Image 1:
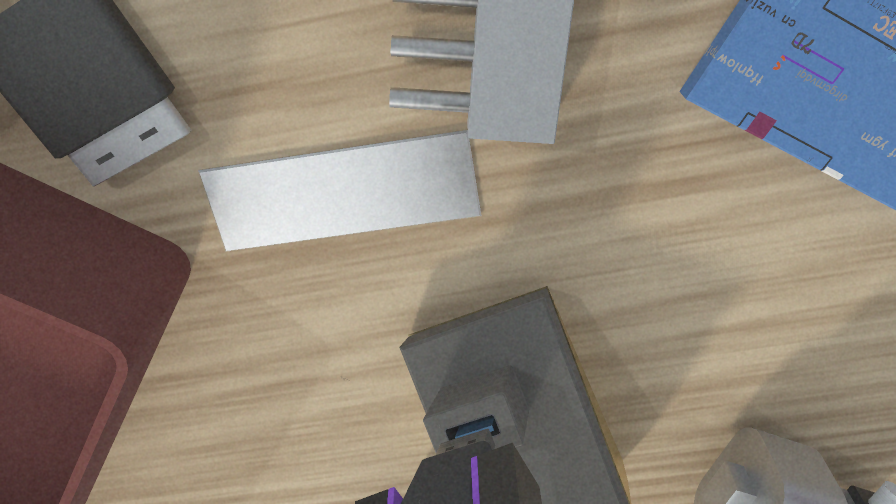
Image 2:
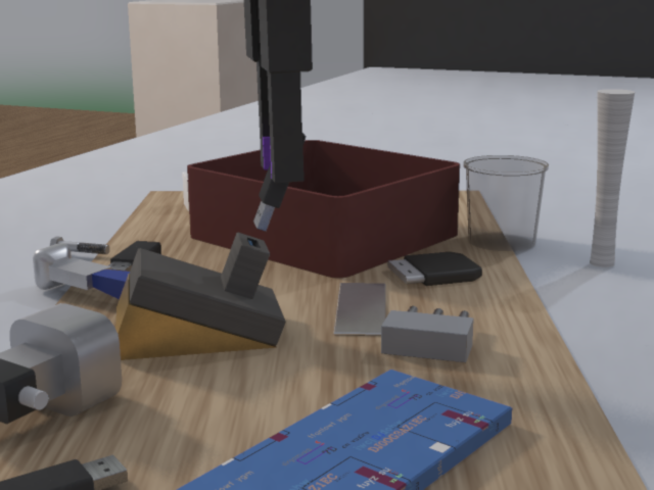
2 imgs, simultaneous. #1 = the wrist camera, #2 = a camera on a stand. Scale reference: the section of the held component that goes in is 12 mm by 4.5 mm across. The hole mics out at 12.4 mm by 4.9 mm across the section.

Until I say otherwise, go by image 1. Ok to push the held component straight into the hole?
Yes. It's lined up and straight, so push it straight in.
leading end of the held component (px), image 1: [467, 444]
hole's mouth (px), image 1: [472, 431]
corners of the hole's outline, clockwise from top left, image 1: [444, 429], [493, 414], [500, 433], [452, 448]
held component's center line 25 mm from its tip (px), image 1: [450, 494]
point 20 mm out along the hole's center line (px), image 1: [459, 466]
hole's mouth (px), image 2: [253, 242]
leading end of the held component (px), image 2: [259, 226]
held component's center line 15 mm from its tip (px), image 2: [271, 195]
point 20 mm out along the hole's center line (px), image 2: [268, 202]
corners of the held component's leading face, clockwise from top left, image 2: [253, 221], [262, 224], [266, 231], [256, 228]
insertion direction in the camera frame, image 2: [-0.36, 0.91, 0.20]
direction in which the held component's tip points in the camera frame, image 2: [-0.36, 0.91, 0.20]
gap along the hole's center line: 0.008 m
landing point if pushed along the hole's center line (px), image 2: [253, 242]
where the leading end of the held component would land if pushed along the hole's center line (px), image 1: [472, 431]

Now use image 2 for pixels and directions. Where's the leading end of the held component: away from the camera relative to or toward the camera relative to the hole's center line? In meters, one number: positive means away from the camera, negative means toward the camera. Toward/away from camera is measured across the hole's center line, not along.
0.000
